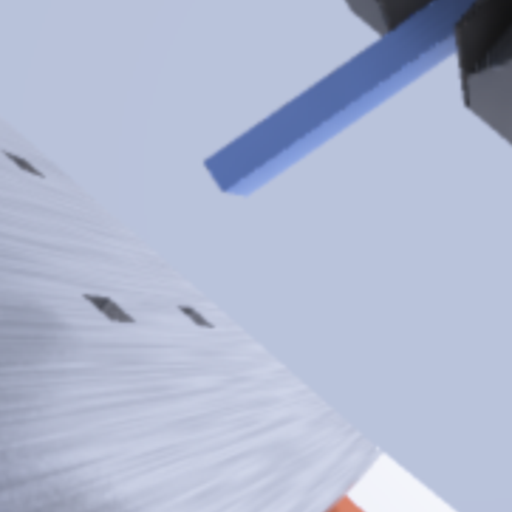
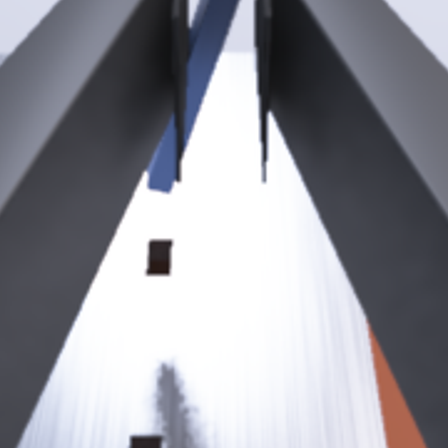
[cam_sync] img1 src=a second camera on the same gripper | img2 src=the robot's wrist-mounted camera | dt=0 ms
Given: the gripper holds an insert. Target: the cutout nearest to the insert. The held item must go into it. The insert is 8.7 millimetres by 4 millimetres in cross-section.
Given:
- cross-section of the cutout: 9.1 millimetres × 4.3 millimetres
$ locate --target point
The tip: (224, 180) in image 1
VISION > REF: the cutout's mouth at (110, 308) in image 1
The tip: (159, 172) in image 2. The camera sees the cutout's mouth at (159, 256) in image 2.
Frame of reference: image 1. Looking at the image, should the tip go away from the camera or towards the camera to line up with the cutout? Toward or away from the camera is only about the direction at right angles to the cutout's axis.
away
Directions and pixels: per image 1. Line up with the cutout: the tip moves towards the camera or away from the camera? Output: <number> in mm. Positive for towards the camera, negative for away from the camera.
-2.2
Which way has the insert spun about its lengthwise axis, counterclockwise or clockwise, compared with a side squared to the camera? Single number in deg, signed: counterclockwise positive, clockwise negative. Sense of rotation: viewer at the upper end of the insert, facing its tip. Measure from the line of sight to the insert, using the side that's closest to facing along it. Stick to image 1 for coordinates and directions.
-13
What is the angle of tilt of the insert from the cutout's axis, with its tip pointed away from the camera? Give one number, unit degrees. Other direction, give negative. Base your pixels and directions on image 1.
10
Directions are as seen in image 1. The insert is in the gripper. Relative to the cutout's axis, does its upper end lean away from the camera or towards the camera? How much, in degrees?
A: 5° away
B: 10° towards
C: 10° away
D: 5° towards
B
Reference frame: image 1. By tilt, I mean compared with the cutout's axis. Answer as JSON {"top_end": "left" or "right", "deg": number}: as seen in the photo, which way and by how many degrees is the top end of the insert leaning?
{"top_end": "right", "deg": 14}
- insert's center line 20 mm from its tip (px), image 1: (378, 73)
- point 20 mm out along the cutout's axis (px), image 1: (234, 167)
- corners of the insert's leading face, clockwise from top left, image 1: (201, 161), (226, 168), (246, 197), (222, 193)
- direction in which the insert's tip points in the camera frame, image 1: [-0.82, 0.56, 0.05]
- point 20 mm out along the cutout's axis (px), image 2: (156, 155)
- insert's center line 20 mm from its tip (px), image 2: (194, 72)
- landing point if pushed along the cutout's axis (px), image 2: (162, 266)
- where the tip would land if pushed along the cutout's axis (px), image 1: (108, 312)
